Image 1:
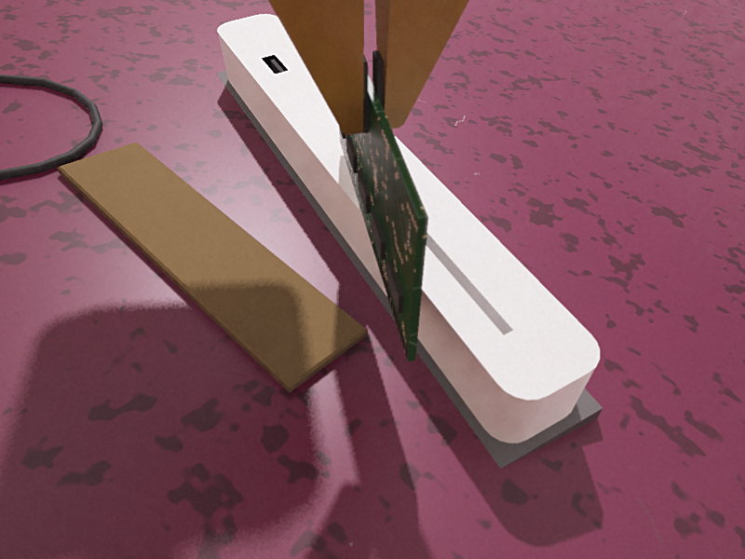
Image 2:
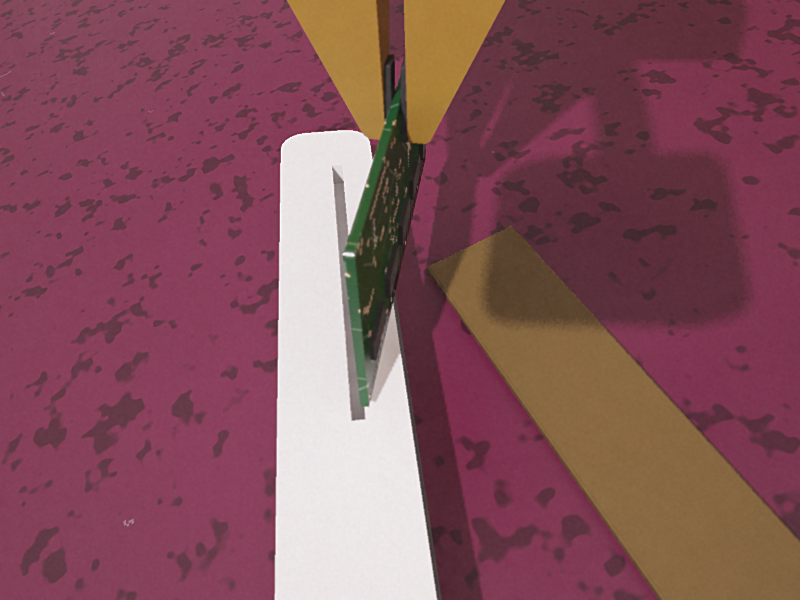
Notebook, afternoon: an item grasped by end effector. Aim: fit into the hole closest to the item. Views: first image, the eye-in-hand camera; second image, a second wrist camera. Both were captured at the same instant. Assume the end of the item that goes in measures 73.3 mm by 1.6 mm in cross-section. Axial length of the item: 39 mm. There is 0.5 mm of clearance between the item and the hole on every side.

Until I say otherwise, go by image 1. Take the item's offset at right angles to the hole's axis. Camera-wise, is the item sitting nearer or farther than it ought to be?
nearer
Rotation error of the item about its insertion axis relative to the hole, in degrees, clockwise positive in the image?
+16.3
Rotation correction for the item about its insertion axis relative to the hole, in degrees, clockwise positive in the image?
-16.3
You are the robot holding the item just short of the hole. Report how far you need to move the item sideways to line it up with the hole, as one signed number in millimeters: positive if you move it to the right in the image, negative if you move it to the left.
+10.4 mm
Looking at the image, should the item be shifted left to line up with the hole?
No
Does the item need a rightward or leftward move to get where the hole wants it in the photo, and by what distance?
Rightward, 10.4 mm
